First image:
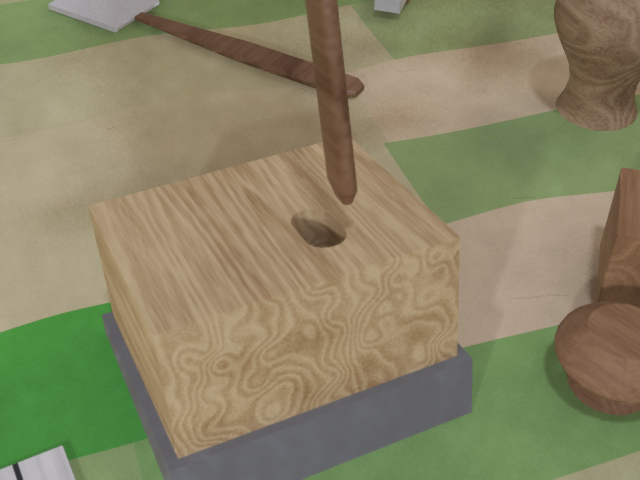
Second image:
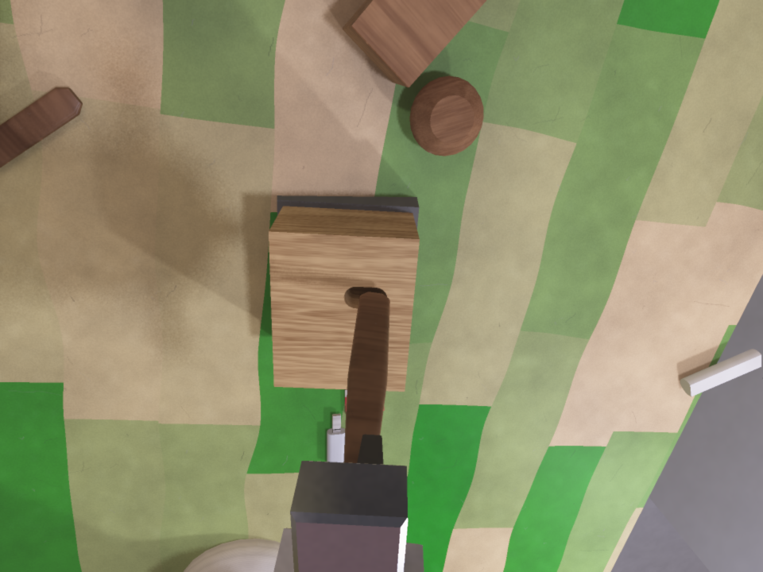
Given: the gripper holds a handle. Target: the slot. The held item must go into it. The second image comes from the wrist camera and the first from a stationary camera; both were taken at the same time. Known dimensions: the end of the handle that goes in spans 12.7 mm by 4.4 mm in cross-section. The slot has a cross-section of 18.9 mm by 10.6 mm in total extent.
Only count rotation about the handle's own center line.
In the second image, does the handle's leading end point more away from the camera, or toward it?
away

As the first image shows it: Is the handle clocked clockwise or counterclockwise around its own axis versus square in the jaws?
clockwise

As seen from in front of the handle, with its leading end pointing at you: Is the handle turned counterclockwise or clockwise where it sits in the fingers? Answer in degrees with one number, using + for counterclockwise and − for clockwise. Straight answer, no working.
+6

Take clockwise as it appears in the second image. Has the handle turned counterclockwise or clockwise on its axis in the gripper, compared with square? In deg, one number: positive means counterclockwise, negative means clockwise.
-6
